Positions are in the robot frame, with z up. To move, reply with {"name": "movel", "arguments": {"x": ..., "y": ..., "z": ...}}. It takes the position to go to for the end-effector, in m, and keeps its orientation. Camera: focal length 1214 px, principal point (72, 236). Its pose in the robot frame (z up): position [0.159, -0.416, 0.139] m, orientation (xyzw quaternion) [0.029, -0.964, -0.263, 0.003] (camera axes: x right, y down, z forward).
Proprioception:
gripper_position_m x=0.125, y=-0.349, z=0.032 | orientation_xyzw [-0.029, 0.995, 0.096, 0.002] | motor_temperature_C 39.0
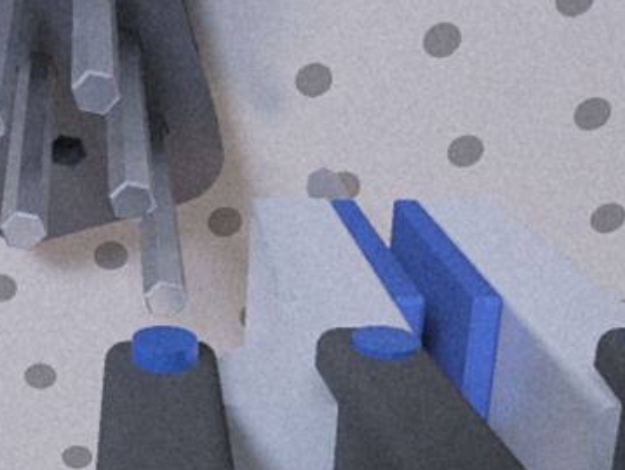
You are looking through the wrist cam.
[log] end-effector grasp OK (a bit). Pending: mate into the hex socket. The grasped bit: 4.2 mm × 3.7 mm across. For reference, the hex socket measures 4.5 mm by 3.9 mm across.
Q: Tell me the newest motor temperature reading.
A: 39.0 C
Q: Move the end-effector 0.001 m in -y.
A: {"name": "movel", "arguments": {"x": 0.125, "y": -0.350, "z": 0.032}}
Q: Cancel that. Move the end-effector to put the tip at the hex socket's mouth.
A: {"name": "movel", "arguments": {"x": 0.156, "y": -0.351, "z": 0.032}}
